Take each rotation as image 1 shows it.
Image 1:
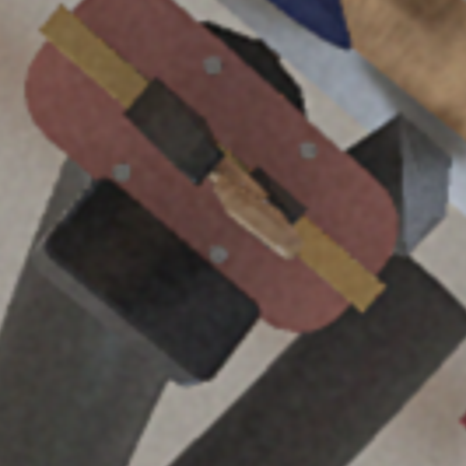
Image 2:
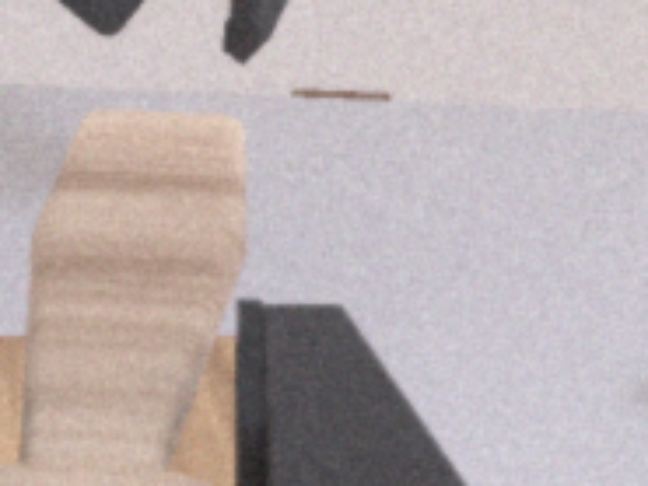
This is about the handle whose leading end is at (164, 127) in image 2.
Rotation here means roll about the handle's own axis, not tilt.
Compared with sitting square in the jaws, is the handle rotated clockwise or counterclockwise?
counterclockwise
